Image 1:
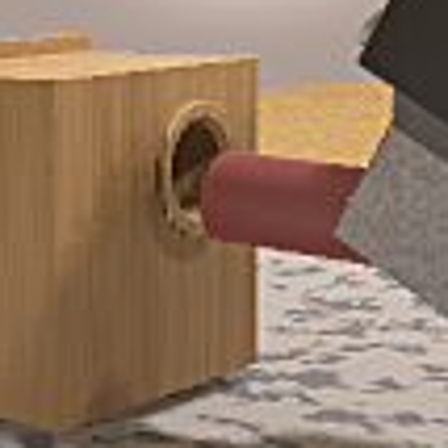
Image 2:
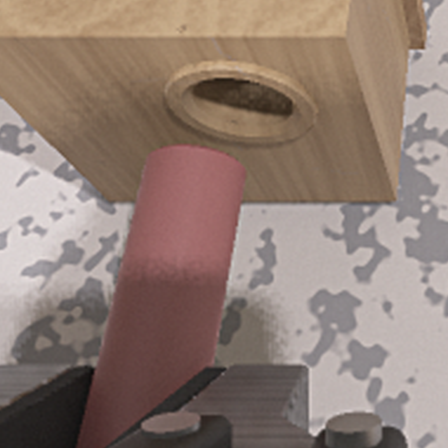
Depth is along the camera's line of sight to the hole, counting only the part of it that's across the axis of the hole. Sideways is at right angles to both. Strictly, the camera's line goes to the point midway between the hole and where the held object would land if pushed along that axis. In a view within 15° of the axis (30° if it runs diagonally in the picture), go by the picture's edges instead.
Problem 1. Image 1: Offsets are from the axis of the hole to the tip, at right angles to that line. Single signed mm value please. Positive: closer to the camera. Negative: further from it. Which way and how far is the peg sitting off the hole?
5

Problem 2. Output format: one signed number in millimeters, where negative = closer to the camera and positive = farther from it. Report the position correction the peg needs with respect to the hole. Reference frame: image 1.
5

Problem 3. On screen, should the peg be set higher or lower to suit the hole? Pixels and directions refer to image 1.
higher

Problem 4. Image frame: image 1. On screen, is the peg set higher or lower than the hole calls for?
lower

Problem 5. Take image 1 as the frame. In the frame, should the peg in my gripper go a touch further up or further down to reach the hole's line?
up
